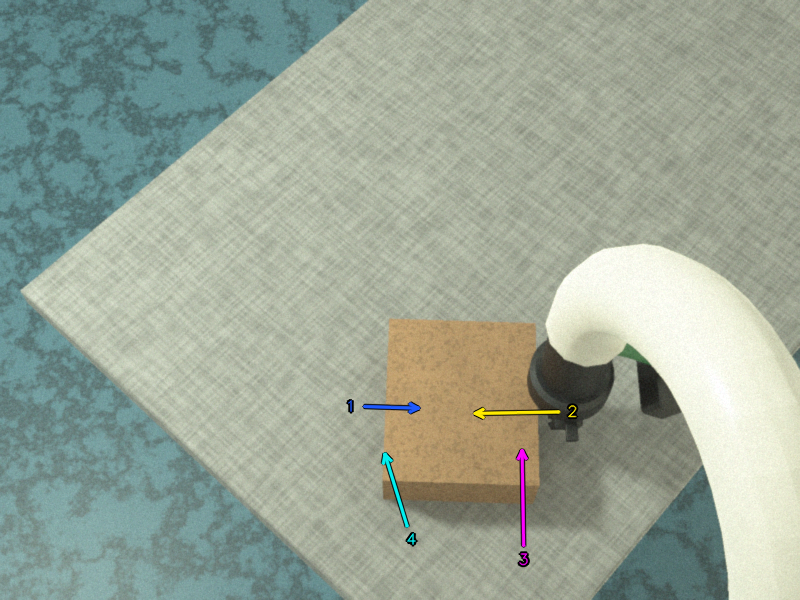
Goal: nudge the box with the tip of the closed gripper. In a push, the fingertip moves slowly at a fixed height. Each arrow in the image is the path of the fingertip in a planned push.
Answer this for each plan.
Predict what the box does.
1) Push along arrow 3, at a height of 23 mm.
It slides, and turns counterclockwise by about 25° (seen from above).
